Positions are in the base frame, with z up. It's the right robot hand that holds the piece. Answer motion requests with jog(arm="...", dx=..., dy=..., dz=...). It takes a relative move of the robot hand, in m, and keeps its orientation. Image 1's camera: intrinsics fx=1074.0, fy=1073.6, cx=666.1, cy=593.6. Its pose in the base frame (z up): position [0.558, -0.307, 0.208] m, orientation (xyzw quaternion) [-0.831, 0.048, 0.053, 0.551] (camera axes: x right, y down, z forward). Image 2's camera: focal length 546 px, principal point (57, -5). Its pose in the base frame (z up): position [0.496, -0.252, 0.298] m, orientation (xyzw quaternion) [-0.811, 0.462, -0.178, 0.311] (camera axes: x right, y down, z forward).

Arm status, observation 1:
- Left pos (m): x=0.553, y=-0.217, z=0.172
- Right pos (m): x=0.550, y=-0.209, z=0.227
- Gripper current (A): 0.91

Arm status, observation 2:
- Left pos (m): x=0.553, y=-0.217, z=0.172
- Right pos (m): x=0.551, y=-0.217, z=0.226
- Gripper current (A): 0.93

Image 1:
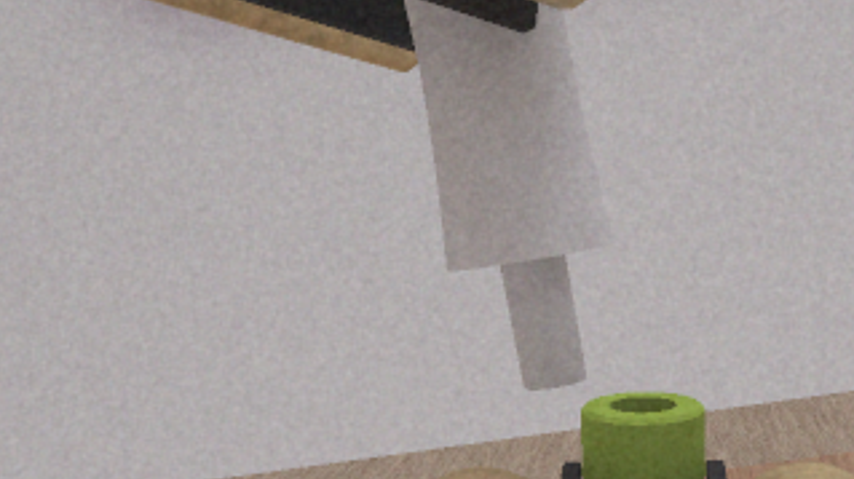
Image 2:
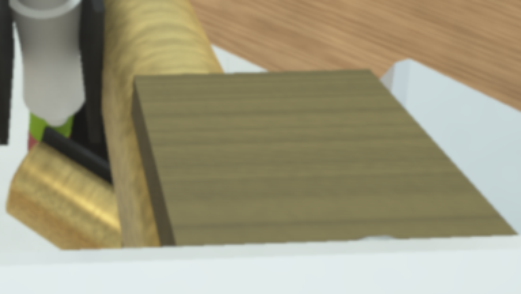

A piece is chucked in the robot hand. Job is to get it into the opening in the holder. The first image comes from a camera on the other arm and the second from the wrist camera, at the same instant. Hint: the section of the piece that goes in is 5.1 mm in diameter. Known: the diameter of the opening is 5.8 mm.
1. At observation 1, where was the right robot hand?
x=0.550, y=-0.209, z=0.227

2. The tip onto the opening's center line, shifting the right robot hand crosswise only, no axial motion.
jog(arm="right", dx=0.007, dy=0.005, dz=-0.001)

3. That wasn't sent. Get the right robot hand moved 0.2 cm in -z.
jog(arm="right", dx=0.000, dy=0.000, dz=-0.002)
